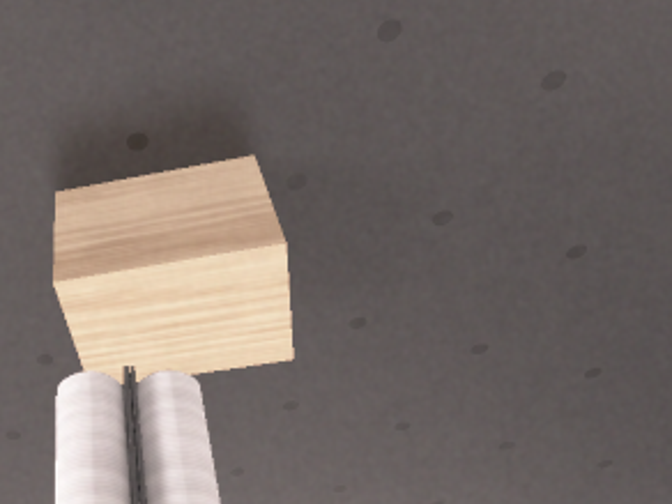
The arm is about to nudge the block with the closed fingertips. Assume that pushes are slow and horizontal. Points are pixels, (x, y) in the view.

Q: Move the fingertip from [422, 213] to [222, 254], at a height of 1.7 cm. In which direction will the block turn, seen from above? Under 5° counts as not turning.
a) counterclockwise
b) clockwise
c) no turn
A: c

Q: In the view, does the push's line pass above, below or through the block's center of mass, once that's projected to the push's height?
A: Through it

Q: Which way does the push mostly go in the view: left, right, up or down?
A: left
